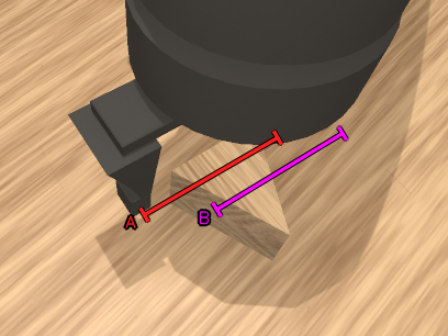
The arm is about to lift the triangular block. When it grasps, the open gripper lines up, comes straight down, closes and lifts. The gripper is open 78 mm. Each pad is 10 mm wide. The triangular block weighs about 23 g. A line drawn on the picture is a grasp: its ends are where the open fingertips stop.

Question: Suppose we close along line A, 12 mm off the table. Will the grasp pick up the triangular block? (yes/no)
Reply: yes
